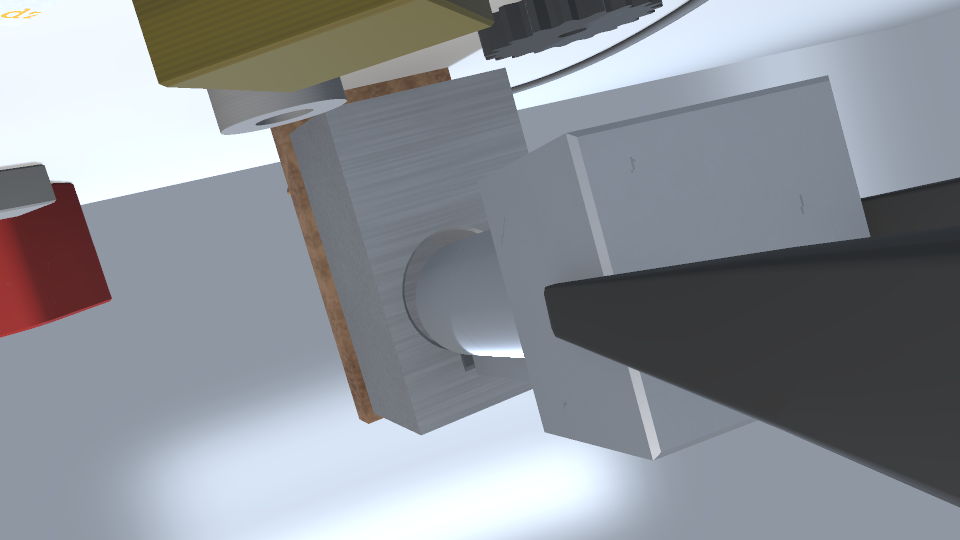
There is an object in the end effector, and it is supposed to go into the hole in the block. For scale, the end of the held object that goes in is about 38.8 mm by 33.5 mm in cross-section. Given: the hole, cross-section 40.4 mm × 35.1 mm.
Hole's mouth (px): (461, 288)
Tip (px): (470, 297)
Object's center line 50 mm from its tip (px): (536, 287)
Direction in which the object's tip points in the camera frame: [-0.33, 0.08, 0.94]
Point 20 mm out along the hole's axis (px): (490, 289)
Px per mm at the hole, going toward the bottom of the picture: 3.4
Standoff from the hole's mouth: 3.9 mm
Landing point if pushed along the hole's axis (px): (464, 297)
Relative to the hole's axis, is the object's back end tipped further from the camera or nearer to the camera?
Nearer
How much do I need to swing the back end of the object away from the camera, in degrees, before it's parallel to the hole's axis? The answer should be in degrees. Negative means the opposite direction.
+6
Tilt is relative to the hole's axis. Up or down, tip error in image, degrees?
Down 4°
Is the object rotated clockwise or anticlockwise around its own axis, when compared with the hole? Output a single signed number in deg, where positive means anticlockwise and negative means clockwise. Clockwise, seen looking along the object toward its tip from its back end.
-3
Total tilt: 7°
